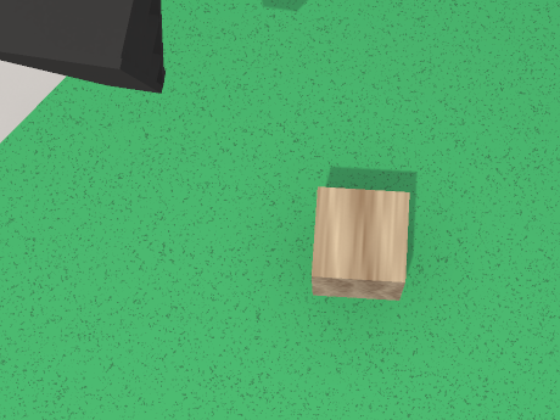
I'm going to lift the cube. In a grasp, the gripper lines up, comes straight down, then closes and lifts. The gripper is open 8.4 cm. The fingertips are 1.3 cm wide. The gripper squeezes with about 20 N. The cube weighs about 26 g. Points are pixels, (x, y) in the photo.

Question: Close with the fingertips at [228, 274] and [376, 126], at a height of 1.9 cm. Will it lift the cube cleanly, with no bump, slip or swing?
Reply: No
